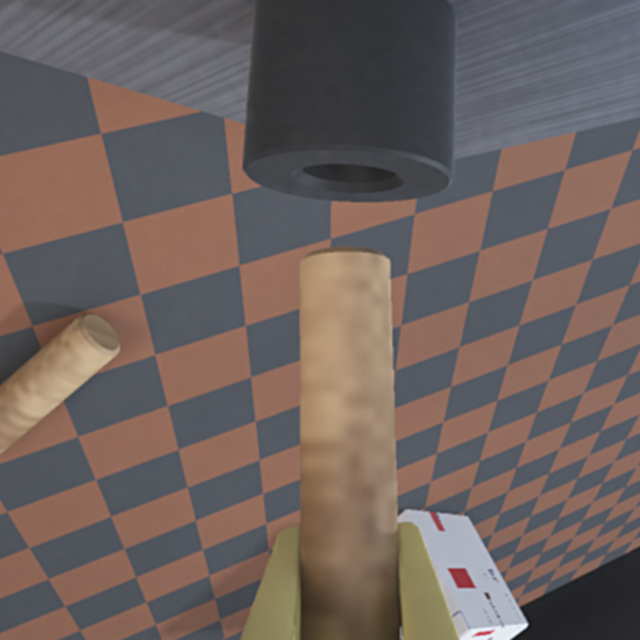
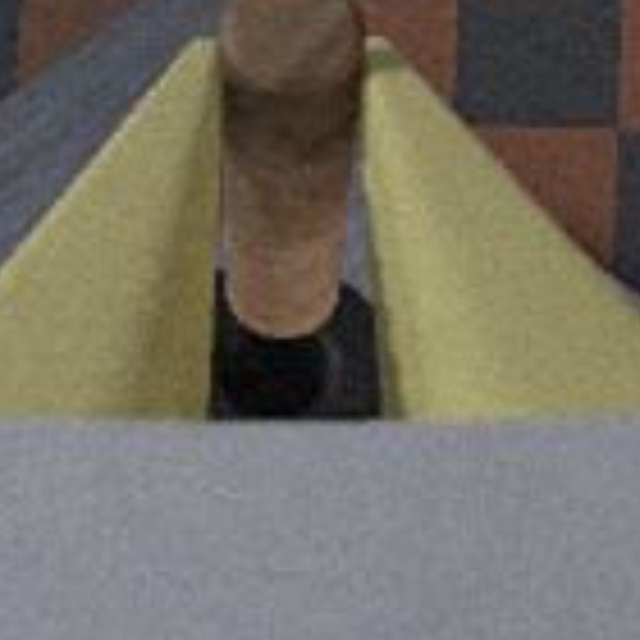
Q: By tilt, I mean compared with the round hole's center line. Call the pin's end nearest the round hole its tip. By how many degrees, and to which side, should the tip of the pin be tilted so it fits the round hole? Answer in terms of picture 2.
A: 3° to the left
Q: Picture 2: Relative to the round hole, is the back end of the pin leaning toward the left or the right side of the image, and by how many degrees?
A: Toward the left side, 3 degrees
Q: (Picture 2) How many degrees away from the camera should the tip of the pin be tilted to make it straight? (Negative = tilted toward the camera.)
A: -5°
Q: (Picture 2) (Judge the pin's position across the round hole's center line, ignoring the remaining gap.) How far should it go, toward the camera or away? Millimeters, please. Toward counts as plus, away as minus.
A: +3.2 mm
